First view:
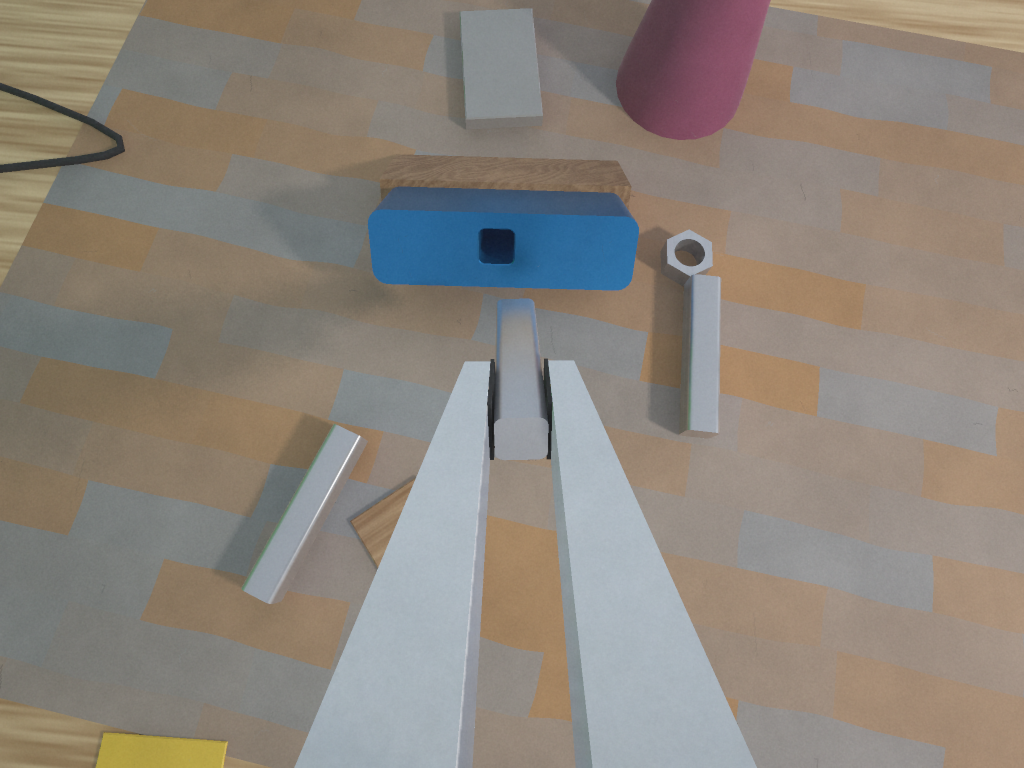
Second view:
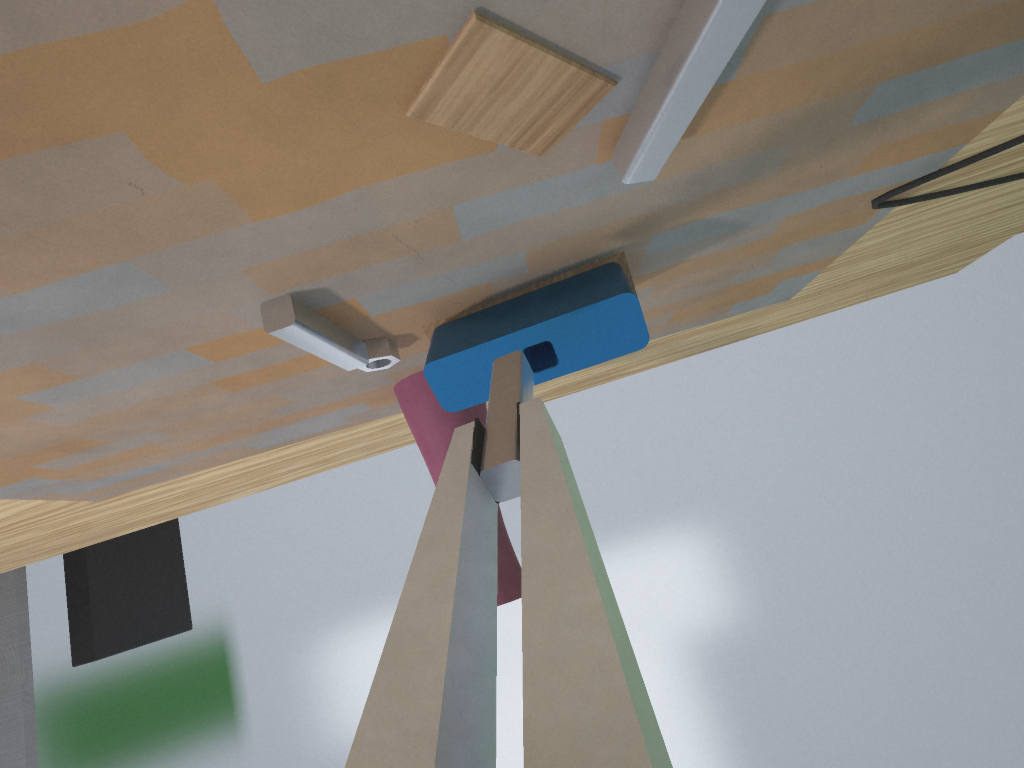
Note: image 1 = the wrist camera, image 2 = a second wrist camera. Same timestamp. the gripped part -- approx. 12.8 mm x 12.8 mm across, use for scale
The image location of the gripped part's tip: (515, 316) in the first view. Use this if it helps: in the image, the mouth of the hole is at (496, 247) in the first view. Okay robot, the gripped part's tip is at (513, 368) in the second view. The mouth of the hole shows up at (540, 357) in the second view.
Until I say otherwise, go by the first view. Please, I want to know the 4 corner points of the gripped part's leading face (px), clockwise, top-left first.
(496, 299), (534, 298), (534, 332), (497, 333)
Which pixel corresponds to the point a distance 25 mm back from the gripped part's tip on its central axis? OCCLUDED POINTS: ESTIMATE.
(517, 353)
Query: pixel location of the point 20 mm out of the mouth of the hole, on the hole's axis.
(494, 265)
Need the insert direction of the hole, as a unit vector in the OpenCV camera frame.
[0.01, -0.52, 0.85]
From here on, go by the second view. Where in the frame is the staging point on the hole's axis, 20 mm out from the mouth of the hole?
(543, 381)
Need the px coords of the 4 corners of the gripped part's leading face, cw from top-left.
(490, 360), (521, 348), (535, 375), (504, 387)
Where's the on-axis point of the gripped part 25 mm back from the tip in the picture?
(511, 403)
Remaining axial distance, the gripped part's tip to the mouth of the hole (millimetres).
28.3 mm
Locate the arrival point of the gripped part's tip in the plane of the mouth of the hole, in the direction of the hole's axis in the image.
(512, 335)
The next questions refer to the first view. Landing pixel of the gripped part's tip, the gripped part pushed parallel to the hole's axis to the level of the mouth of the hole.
(515, 285)
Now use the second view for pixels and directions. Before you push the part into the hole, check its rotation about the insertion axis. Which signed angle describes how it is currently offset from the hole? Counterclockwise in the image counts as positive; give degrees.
+3°
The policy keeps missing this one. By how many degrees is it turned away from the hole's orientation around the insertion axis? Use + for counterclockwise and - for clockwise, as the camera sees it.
3°
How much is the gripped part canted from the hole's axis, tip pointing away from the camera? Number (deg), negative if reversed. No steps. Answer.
1
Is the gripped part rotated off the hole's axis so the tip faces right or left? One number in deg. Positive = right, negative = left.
2
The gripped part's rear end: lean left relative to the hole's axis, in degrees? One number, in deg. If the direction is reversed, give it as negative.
2
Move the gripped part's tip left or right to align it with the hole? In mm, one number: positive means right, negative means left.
11.6
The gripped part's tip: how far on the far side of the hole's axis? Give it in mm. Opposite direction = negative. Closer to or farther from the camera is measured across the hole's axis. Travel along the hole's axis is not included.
-11.6
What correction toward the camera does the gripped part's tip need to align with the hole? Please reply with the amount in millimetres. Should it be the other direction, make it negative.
-11.6
